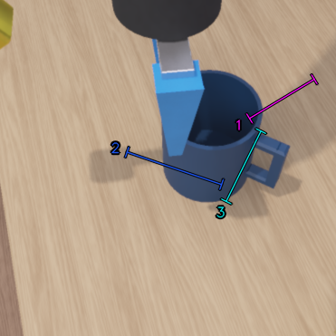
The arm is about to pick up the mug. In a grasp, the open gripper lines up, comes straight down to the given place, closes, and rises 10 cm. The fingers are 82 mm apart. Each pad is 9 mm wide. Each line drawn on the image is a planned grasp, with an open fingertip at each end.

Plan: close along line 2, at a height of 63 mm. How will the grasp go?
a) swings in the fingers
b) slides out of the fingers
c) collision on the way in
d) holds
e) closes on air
e
